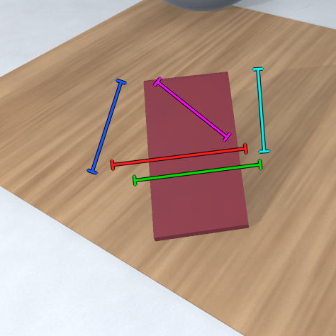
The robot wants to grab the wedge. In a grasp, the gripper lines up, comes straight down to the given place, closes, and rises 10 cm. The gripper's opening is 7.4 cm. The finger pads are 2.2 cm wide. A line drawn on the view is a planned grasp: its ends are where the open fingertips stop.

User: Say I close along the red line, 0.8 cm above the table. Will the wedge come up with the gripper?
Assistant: Yes.
